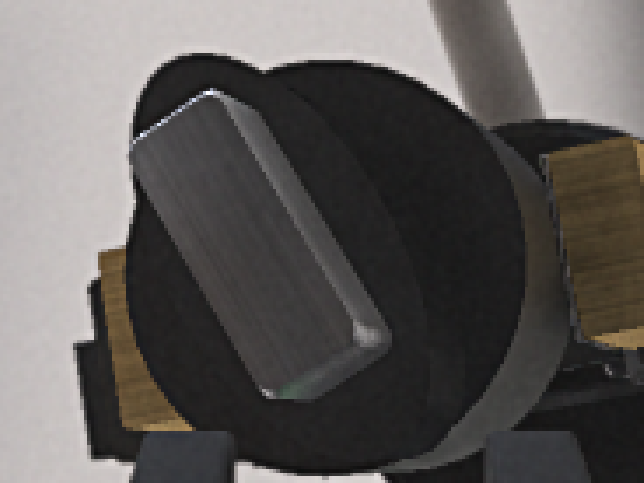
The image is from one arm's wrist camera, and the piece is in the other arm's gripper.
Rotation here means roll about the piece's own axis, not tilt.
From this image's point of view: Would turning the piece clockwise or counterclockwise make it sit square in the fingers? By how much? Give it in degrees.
clockwise, 21°
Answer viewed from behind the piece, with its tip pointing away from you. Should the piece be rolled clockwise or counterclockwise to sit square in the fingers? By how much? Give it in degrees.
counterclockwise, 21°
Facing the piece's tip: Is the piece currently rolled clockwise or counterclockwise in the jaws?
counterclockwise
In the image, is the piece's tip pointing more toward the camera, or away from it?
toward
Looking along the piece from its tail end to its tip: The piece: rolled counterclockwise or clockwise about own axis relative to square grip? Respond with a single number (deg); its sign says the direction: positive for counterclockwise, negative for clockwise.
-21
